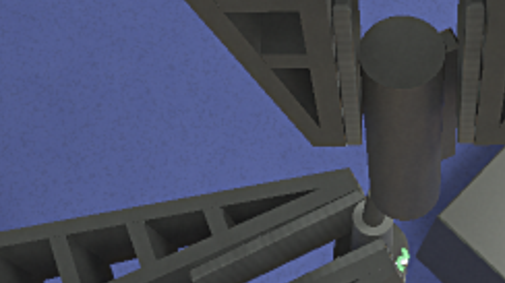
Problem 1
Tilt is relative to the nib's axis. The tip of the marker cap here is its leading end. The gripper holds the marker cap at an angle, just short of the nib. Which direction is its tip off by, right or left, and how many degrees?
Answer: Right, 3.3 degrees
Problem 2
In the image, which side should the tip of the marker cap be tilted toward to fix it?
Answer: Left
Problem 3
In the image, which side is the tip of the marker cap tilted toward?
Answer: Right
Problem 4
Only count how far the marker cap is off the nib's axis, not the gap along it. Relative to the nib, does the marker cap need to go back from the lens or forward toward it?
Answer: Back from the lens, 4 mm.
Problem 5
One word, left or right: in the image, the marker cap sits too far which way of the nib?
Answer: right
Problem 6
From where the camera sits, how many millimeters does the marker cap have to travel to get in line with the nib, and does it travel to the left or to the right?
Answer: 5 mm, to the left
